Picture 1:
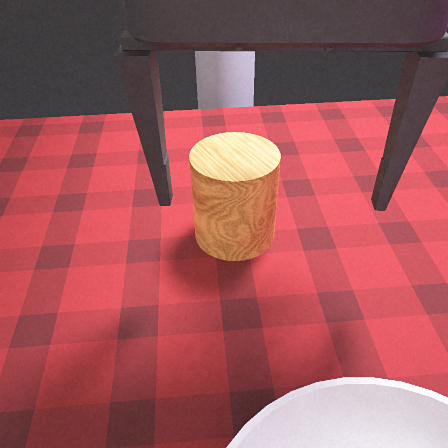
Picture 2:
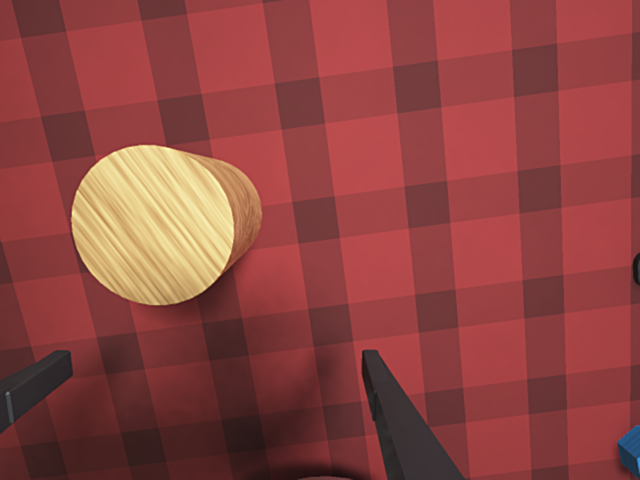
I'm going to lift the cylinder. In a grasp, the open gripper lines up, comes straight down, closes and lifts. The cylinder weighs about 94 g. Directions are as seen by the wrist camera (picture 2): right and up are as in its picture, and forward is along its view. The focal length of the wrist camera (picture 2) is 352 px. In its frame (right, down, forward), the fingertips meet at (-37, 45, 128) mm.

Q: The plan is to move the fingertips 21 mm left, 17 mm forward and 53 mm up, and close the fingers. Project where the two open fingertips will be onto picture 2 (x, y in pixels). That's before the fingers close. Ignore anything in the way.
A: (51, 220) and (306, 221)

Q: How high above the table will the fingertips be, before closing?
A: 40 mm

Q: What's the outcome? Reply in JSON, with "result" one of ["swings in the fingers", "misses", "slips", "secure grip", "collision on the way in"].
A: {"result": "secure grip"}

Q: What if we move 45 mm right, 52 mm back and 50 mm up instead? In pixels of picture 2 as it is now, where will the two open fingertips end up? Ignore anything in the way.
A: (111, 215) and (596, 217)

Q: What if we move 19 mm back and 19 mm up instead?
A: (29, 323) and (368, 322)

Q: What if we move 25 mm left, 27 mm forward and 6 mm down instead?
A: (60, 354) and (298, 354)

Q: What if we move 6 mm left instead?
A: (56, 363) and (345, 362)

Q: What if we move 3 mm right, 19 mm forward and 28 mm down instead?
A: (110, 414) and (362, 414)
